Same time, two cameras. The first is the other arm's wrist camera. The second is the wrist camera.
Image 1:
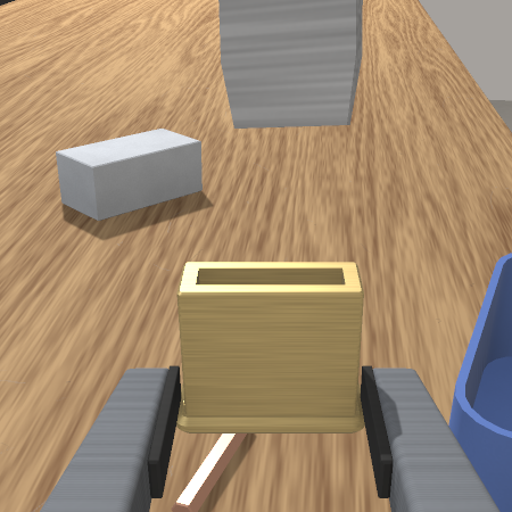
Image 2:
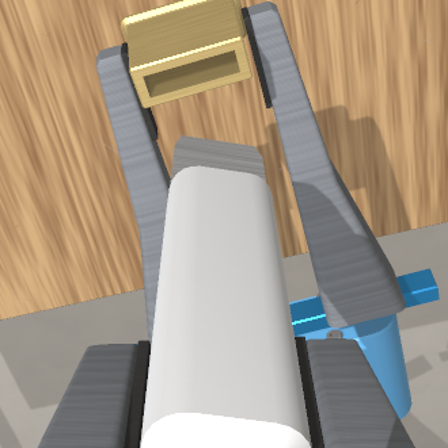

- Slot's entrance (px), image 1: (270, 276)
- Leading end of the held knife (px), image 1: (290, 126)
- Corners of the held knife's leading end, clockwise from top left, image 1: (234, 128), (346, 124), (350, 125), (238, 128)
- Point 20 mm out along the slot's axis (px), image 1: (270, 139)
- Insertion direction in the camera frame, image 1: [0.00, 0.86, 0.50]
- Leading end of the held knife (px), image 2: (217, 143)
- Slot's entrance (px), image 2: (191, 74)
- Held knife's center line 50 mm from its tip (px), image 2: (219, 239)
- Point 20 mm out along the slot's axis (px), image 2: (199, 122)
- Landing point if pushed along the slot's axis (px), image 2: (207, 87)
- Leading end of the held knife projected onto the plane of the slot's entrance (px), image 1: (288, 289)

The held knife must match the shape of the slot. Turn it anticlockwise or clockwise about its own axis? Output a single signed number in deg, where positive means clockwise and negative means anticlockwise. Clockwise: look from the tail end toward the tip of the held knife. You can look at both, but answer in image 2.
-24

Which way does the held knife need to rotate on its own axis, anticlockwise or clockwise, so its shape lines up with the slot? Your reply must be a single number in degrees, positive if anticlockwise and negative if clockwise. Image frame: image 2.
24

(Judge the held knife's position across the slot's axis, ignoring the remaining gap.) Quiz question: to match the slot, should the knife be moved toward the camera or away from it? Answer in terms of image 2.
Toward it

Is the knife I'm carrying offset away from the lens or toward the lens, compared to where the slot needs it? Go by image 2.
It's offset away from the lens.

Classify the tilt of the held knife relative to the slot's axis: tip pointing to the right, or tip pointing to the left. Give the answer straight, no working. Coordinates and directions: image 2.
Right

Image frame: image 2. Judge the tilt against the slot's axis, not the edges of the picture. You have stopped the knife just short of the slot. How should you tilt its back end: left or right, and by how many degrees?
Right, 3°

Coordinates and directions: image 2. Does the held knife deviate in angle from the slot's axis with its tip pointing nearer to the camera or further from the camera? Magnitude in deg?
Further, 16 deg

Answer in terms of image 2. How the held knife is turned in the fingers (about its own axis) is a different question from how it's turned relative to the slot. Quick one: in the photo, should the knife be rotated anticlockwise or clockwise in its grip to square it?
It should be rotated anticlockwise in its grip.

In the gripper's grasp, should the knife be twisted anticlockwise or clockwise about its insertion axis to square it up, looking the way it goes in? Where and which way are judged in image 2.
Anticlockwise

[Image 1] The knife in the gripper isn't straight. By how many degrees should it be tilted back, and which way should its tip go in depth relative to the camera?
16°, tip away from the camera

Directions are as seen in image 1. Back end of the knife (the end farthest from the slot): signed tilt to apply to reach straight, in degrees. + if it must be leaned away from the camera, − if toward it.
-16°
